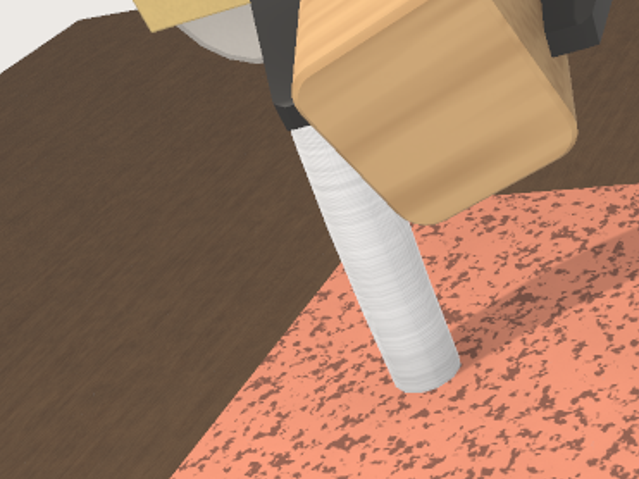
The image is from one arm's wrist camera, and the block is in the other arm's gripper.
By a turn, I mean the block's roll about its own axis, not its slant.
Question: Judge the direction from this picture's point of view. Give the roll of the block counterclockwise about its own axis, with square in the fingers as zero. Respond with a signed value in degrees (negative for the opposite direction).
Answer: 16
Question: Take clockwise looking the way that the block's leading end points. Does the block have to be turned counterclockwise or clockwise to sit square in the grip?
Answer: counterclockwise
